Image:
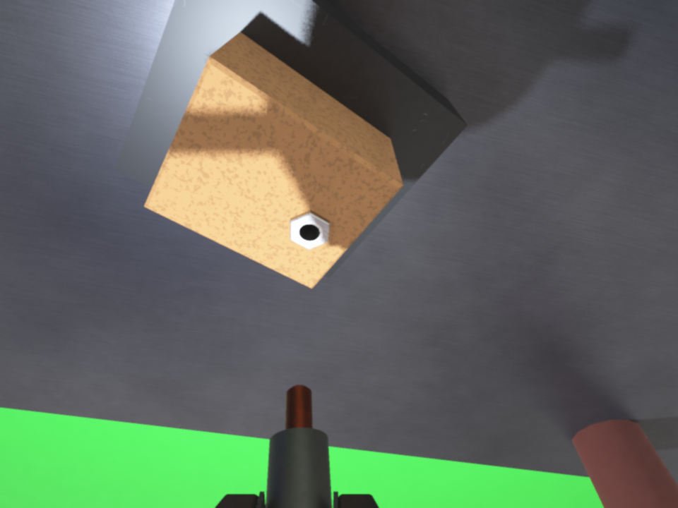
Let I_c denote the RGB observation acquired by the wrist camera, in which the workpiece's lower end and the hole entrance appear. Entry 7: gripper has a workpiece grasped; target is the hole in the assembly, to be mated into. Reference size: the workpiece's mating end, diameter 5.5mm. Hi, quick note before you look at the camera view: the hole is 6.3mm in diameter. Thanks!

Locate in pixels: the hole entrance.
(309, 232)

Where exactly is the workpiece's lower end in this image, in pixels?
(299, 389)

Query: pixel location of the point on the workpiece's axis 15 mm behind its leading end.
(299, 462)

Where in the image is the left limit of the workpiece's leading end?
(290, 389)

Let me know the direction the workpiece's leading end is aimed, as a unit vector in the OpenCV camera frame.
[-0.08, -0.66, 0.75]

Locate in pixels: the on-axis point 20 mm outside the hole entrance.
(304, 277)

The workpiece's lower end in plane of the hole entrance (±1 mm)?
No

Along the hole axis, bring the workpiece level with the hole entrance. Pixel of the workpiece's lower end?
(311, 257)

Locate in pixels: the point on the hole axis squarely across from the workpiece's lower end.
(295, 362)

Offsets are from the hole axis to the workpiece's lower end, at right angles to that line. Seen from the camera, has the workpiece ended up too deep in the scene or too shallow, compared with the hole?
Too deep

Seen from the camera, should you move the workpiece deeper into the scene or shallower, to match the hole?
Shallower

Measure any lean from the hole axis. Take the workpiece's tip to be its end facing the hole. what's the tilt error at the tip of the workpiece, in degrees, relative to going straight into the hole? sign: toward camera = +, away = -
+2.6°

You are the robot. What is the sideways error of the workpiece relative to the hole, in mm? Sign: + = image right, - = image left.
+1.3 mm

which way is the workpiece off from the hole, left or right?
right
